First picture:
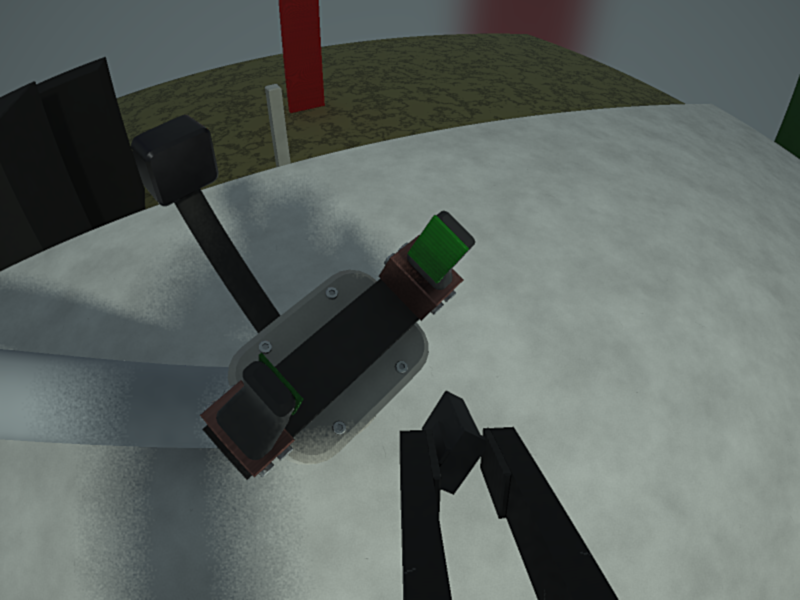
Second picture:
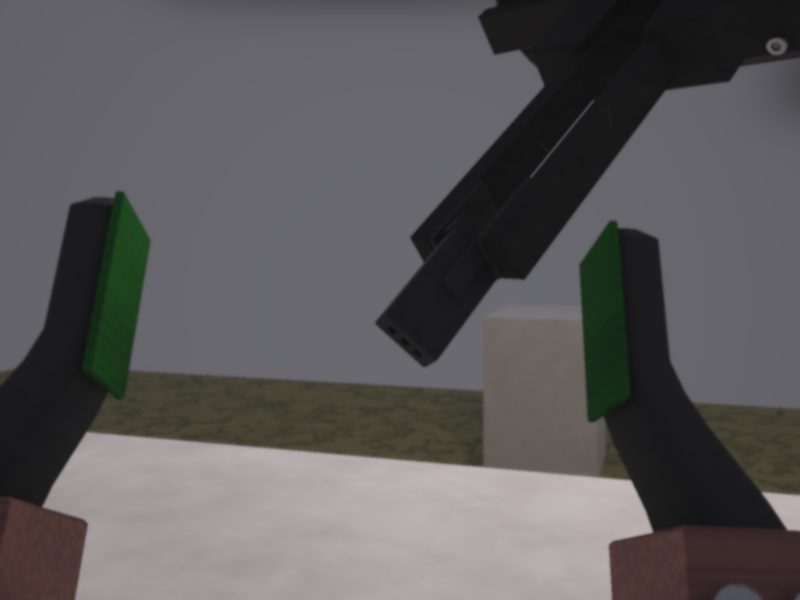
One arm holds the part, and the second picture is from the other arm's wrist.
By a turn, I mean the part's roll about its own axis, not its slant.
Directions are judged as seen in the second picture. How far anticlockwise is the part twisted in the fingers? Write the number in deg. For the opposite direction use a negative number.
29.6

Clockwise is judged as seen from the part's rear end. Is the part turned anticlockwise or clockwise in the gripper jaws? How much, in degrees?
clockwise, 29.6°

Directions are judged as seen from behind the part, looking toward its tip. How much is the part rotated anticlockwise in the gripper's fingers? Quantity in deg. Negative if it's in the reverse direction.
-29.6

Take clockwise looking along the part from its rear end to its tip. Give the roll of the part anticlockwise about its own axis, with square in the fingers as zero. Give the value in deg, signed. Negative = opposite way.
-29.6
